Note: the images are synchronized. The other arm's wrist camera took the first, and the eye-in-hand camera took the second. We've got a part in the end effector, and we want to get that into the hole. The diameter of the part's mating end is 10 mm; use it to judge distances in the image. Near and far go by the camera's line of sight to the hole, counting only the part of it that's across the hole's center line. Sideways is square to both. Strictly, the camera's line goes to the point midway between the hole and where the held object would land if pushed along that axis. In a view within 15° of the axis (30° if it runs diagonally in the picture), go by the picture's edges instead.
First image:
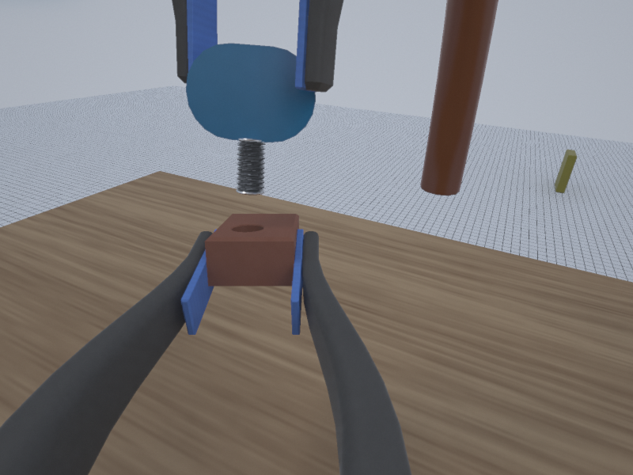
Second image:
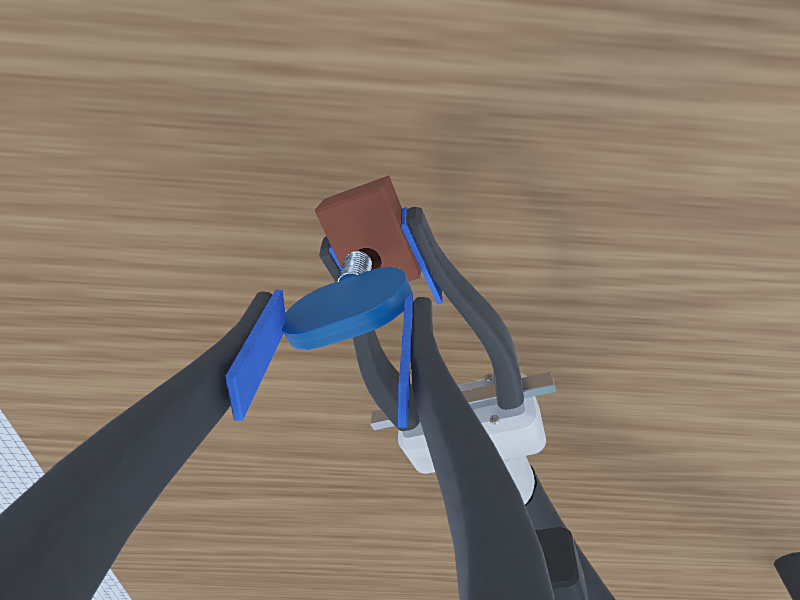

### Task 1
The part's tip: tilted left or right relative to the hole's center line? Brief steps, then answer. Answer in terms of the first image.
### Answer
Tip at x=250, y=192
30 mm back along its center line: x=252, y=100
If it were straight, that would be at x=246, y=100
The difference has a component of 6.0 px right
At about 3.13 px/mm, that's 6.0 / 3.13 = 1.9 mm
Its tail end leans asin(1.9 / 30) = 4° that way, so its tip points left
=> left
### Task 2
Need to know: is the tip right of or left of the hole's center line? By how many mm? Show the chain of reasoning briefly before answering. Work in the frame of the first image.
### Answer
Tip at x=250, y=192, hole at x=247, y=227
Gap along the axis ≈ 11.5 mm
Pushed straight in, it lands at x=251, y=224
Its miss has a component of 4.3 px right
Scale that way ≈ 2.92 px/mm
Offset = 4.3 / 2.92 = 1.5 mm
=> 1.5 mm right
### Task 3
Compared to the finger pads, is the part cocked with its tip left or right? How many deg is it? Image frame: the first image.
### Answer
0°
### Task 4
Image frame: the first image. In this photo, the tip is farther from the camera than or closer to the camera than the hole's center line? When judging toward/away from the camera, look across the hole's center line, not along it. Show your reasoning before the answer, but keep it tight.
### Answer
The first image: tip at x=250, y=192, hole at x=247, y=227
The second image: tip at x=358, y=262, hole at x=367, y=261
Let g be the gap along the axis, d the offset away from the first image's camera, and s the offset to the right in the first image
s ≈ 1.5 mm
In the first image it looks 12.2 mm out along the axis: 0.97 g + 0.24 d = 12.2
In the second image it looks -2.6 mm across the axis (right is positive): -0.82 d + 0.57 s = -2.6
Solving: g = 11.5 mm, d = 4.2 mm
=> farther
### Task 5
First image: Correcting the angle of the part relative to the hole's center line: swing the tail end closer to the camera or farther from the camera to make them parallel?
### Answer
farther
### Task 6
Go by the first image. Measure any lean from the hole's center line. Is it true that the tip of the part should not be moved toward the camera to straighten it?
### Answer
No
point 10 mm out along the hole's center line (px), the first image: x=246, y=199
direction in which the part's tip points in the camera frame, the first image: [-0.07, 0.95, 0.30]
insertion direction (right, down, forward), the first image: [0.00, 0.96, 0.26]
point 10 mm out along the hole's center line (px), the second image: x=362, y=272
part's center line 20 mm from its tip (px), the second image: x=350, y=288
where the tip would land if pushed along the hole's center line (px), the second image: x=364, y=250
